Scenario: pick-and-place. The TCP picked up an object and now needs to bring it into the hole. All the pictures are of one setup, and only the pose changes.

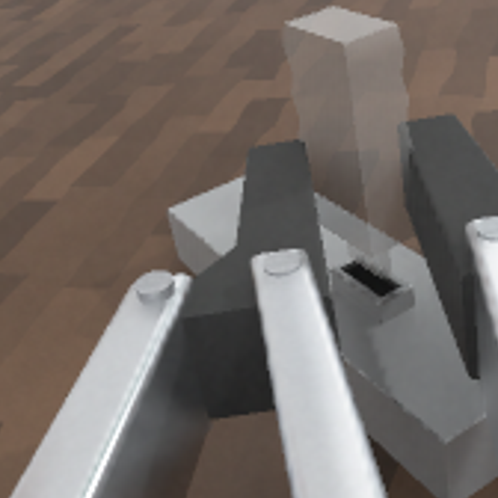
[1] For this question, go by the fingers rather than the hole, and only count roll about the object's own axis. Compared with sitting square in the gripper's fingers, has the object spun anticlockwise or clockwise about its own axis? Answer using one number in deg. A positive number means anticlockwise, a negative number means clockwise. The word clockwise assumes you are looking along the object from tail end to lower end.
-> 30
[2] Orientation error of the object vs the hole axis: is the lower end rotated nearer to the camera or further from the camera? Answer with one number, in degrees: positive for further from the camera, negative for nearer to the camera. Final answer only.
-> 0
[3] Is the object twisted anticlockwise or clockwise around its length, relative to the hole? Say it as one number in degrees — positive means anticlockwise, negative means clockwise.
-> 0

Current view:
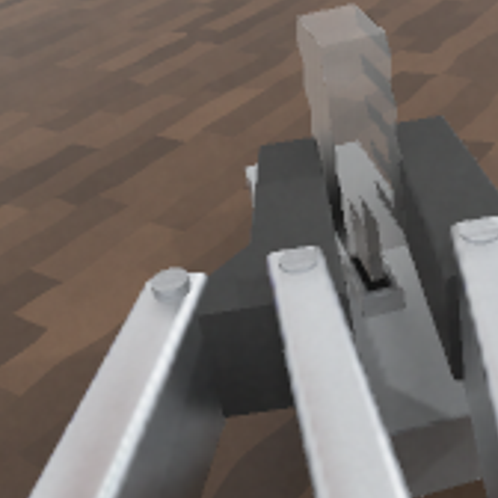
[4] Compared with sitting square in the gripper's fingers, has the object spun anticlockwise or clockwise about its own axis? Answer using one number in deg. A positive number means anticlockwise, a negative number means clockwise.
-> 9
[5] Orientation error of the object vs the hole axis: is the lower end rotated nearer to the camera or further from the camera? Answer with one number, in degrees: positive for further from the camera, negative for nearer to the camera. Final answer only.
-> 0
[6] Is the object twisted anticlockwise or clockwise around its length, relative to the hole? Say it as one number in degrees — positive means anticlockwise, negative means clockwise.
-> 0

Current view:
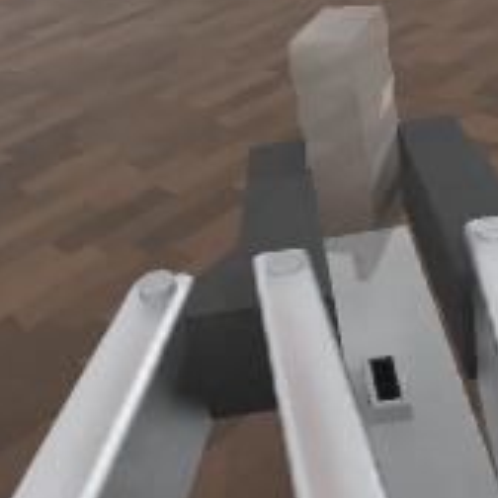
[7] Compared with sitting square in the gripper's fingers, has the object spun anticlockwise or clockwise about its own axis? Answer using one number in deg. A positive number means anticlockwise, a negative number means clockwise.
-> -25
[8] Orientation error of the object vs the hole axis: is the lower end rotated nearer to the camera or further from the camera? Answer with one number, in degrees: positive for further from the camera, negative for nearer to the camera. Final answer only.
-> 0
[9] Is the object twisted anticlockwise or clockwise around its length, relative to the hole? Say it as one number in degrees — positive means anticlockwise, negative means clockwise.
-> -25

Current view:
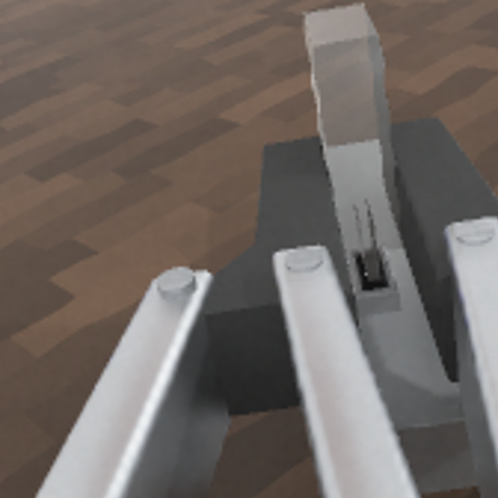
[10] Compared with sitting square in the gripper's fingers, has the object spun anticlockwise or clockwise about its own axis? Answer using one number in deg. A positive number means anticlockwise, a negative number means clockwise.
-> 0
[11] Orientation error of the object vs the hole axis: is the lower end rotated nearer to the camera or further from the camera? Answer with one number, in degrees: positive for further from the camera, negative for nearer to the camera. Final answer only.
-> 0
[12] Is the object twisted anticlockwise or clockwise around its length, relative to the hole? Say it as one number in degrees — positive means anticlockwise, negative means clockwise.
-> 0
